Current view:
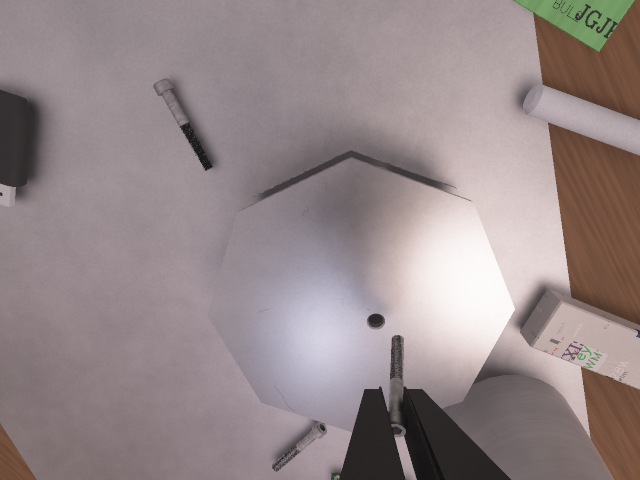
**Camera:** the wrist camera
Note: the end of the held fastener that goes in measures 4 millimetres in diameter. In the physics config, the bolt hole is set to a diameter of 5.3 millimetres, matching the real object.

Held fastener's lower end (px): (397, 339)
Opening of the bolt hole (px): (375, 321)
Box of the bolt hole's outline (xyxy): [368, 314, 383, 328]
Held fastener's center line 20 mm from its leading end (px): (396, 389)
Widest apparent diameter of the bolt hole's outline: 15 px
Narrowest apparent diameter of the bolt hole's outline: 13 px
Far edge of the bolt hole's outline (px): (377, 328)
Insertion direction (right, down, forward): [0.07, -0.32, 0.95]
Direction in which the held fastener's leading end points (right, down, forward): [0.18, -0.50, 0.85]
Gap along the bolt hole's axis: 10.4 mm
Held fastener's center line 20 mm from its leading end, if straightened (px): (405, 378)
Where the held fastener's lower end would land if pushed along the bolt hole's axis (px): (394, 322)
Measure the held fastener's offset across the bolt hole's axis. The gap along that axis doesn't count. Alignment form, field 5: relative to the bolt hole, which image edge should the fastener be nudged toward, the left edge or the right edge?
Left edge
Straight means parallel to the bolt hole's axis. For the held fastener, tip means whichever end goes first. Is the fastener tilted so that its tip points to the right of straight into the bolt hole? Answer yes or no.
yes
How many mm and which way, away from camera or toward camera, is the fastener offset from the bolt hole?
1.4 mm away from the camera.
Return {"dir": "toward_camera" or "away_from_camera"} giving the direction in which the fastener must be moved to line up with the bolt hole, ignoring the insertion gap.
{"dir": "toward_camera"}
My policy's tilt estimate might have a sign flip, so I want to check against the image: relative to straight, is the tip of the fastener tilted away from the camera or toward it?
The tip is tilted toward the camera.
